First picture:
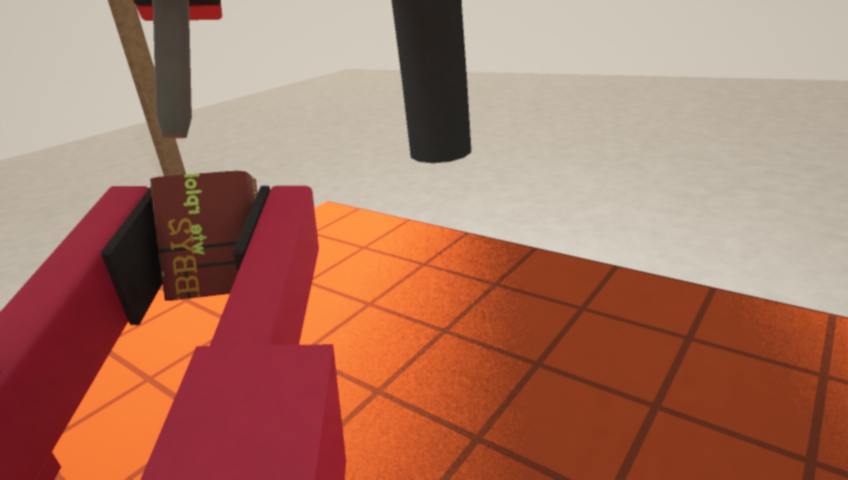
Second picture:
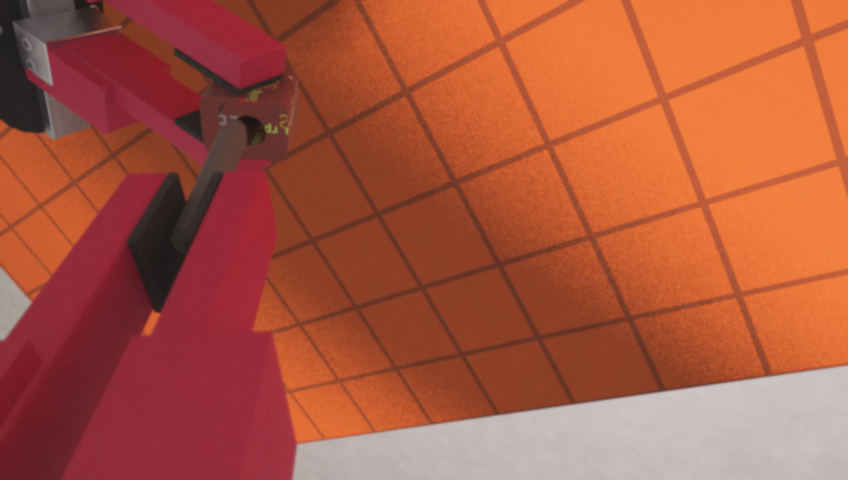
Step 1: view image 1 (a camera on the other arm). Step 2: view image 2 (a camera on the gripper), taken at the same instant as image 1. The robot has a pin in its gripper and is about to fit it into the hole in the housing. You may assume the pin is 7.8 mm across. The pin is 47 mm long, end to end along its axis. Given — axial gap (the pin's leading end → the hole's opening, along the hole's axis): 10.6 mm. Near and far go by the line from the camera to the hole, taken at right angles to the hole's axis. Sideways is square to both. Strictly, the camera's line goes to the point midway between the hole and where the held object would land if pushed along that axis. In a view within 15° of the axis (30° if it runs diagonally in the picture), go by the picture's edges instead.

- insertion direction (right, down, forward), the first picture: [0.10, 0.99, 0.03]
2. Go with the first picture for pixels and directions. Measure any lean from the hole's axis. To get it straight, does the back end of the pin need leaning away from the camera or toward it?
Away from the camera
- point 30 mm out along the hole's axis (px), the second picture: (227, 185)
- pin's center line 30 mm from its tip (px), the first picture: (171, 7)
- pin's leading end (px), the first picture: (174, 136)
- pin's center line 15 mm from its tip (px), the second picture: (223, 158)
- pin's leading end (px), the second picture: (236, 127)
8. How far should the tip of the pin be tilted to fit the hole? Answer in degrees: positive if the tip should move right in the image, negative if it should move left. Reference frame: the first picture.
+5°
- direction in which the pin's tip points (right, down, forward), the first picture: [0.01, 1.00, 0.04]
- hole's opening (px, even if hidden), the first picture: (210, 179)
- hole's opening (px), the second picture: (248, 131)
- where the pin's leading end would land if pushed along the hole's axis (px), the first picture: (179, 181)
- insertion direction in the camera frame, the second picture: [-0.06, -0.63, 0.78]
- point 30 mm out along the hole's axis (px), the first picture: (195, 54)
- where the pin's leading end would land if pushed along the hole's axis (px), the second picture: (243, 111)
